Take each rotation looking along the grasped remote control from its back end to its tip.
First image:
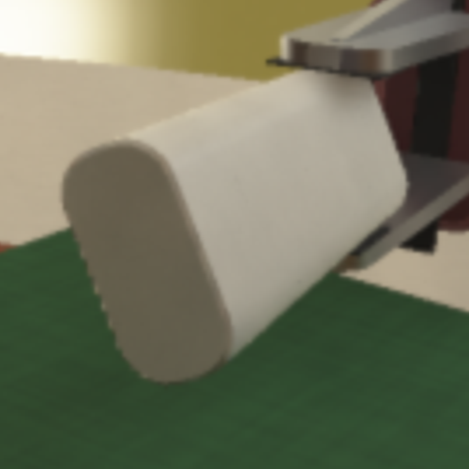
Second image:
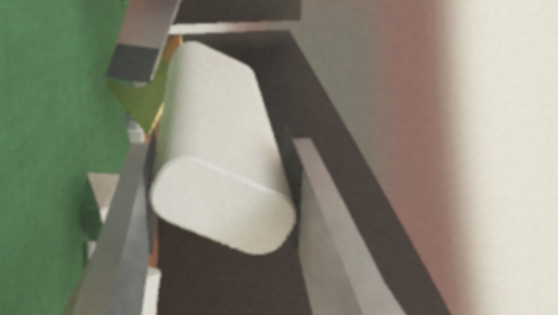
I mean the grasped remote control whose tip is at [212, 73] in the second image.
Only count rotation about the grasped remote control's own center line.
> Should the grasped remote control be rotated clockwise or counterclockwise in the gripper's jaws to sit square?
Counterclockwise
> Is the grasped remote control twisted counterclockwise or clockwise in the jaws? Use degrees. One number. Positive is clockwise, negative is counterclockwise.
+27
